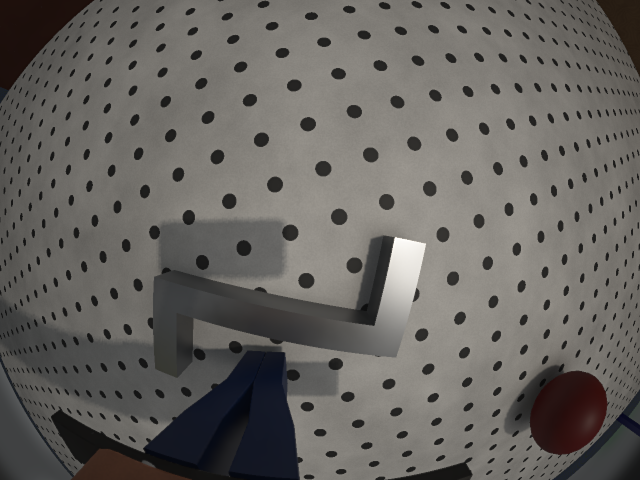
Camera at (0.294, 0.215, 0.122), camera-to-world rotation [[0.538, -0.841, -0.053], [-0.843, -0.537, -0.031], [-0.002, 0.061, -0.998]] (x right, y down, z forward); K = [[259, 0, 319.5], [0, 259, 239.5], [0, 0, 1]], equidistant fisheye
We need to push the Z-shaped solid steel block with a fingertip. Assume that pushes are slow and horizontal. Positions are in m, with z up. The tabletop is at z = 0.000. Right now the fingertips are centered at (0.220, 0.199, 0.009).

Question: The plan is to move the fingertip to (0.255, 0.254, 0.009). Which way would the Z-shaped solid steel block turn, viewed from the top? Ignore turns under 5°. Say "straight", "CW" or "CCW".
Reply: CW

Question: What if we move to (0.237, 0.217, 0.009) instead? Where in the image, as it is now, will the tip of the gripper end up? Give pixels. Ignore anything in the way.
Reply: (252, 324)
